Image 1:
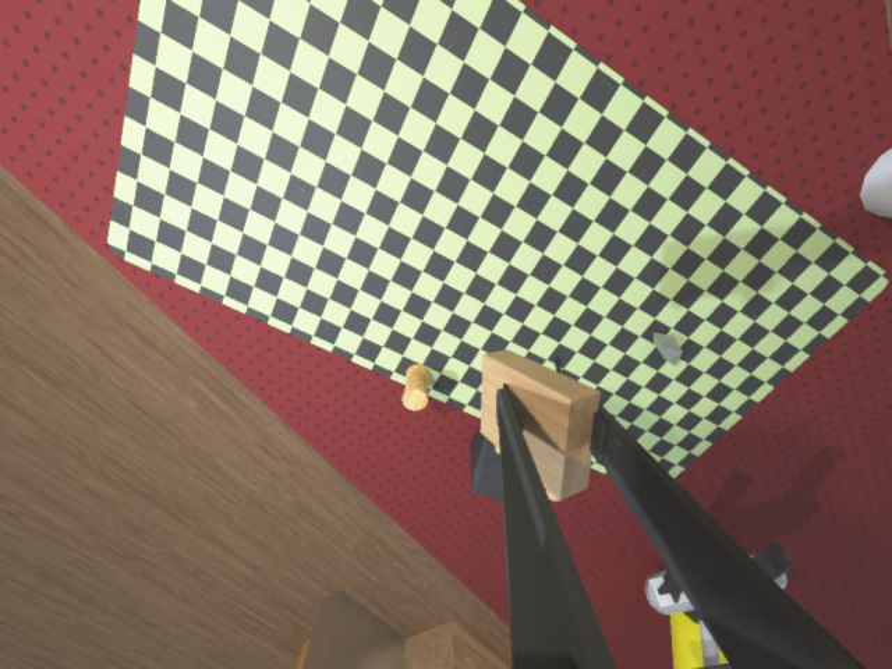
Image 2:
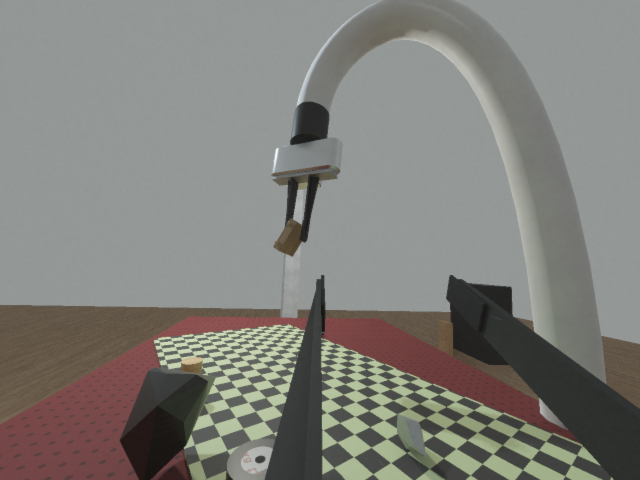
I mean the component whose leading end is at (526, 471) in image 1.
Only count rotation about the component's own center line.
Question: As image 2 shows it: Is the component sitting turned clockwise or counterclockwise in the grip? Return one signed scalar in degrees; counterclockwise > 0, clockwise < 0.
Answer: -28

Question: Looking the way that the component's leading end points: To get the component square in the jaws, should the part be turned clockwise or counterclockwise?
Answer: clockwise

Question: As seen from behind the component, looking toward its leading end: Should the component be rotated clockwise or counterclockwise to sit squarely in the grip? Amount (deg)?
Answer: clockwise, 28 deg

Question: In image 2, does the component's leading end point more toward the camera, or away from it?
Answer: toward

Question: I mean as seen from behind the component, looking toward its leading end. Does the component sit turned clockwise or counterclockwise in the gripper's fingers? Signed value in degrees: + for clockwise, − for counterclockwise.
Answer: -28
